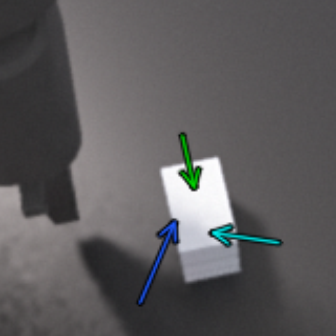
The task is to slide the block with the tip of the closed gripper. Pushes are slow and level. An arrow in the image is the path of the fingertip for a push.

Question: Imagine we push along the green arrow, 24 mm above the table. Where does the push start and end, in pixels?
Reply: From (182, 135) to (194, 187)

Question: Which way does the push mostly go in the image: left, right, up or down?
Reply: down

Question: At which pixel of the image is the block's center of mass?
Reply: (201, 220)

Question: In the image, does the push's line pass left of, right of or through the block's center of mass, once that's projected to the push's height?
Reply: Through it

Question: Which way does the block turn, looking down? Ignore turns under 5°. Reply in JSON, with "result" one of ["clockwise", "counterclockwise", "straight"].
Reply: {"result": "straight"}
